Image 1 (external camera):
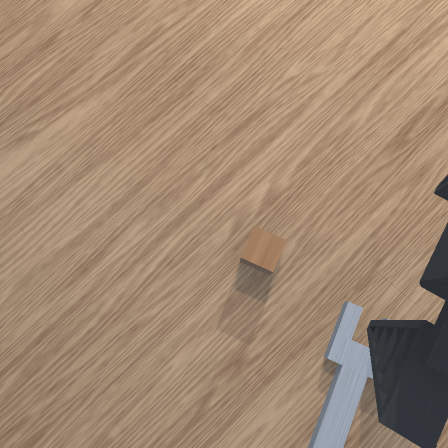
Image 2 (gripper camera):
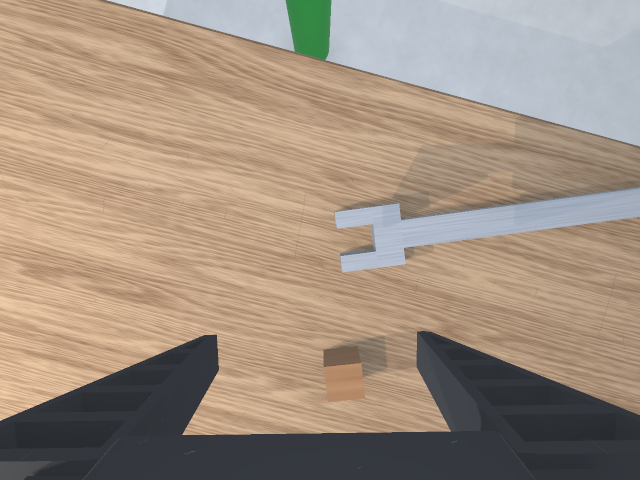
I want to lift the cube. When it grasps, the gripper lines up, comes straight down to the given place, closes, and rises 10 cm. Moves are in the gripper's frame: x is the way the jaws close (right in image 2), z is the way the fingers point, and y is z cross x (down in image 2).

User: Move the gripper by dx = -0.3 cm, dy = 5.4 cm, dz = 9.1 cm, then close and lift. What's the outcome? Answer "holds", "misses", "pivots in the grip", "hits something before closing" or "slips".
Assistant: holds
